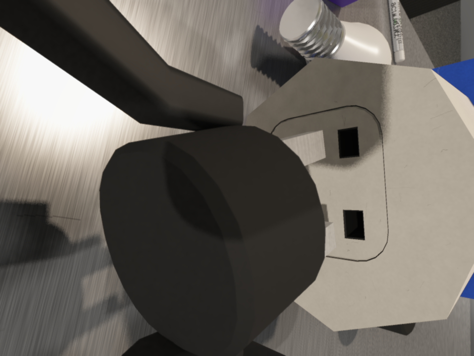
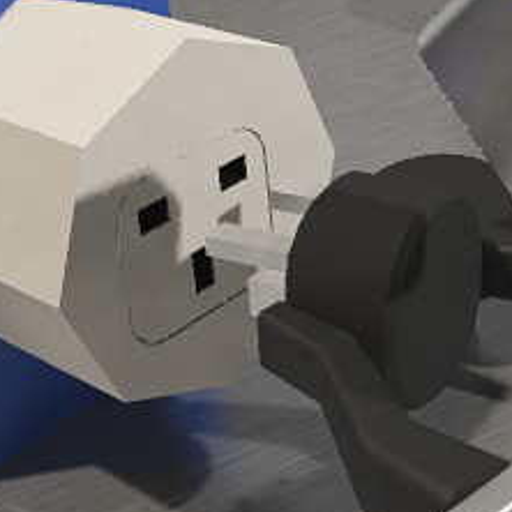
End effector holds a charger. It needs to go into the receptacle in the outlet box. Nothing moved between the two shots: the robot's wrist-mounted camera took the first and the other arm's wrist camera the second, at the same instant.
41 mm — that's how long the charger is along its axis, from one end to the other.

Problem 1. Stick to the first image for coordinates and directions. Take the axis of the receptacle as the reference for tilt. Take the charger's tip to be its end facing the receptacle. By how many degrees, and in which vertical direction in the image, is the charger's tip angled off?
10° up

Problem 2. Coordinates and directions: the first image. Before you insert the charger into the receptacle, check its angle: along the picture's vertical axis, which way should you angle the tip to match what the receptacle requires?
Down

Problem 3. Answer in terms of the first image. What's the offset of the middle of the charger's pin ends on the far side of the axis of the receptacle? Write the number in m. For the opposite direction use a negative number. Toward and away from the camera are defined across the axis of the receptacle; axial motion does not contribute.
+0.001

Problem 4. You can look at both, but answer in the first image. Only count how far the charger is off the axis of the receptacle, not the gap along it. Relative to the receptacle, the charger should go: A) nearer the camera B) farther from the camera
A

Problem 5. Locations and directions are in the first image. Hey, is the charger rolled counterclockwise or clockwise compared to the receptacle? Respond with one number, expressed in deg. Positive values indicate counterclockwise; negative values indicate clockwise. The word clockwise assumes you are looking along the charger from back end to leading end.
-2

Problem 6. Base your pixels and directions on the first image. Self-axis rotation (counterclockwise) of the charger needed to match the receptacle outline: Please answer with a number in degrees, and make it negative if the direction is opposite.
+2
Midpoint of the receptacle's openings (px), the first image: (319, 184)
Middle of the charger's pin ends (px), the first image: (289, 188)
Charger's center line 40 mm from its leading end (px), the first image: (159, 250)
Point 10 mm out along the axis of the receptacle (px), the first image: (300, 187)
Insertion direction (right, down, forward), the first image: [0.71, -0.05, 0.71]
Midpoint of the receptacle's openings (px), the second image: (199, 236)
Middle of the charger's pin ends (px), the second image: (249, 258)
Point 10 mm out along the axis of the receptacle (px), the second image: (235, 249)
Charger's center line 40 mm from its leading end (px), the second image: (435, 300)
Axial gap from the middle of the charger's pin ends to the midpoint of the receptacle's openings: 0.014 m
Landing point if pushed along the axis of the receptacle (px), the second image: (200, 240)
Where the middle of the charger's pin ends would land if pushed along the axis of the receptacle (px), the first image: (316, 185)

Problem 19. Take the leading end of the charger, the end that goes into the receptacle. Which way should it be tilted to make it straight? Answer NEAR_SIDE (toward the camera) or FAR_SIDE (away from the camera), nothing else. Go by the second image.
FAR_SIDE

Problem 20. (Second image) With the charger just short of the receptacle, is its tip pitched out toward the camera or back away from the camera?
Out toward the camera
